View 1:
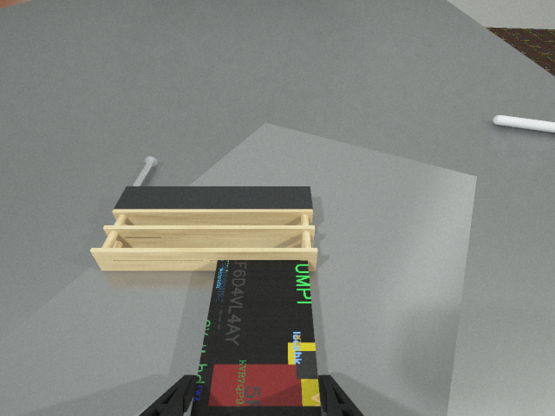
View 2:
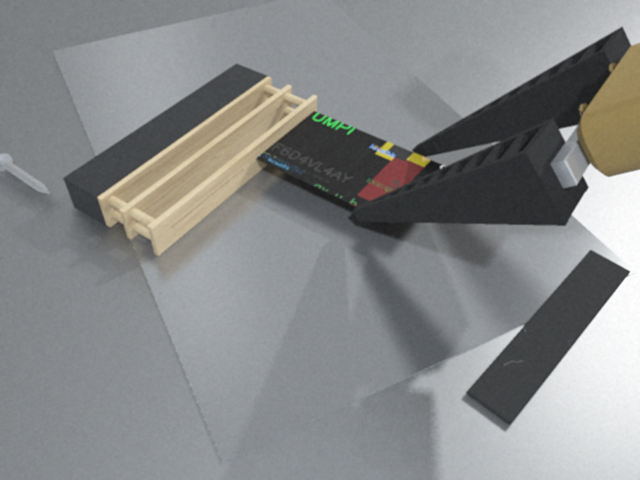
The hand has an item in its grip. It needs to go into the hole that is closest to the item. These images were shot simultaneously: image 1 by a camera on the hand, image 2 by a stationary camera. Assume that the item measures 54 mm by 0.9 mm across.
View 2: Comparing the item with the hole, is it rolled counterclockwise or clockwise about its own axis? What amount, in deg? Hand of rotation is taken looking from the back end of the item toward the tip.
0 deg
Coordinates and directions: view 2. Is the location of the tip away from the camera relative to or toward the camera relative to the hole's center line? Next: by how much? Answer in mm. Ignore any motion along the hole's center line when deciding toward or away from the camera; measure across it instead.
2.0 mm away
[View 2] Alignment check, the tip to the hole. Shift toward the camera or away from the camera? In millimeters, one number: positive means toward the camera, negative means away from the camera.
2.0
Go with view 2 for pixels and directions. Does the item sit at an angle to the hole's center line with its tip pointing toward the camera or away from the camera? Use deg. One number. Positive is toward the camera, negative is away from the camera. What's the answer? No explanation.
0
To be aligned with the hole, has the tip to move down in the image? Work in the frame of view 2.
Yes
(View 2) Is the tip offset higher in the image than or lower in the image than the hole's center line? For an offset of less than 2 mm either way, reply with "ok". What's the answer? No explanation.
Higher
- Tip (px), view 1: (262, 260)
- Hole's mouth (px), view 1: (255, 260)
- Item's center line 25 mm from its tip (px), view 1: (261, 297)
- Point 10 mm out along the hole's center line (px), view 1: (254, 274)
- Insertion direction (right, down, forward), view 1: [0.00, -0.66, 0.75]
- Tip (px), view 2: (286, 133)
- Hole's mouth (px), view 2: (279, 139)
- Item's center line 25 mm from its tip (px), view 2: (322, 150)
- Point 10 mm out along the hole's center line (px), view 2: (293, 146)
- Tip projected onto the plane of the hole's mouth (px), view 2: (284, 133)
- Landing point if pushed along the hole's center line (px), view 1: (262, 258)
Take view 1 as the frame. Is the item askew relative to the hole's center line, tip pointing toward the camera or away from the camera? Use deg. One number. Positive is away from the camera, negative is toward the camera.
0
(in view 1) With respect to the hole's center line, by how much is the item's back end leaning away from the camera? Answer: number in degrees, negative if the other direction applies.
0
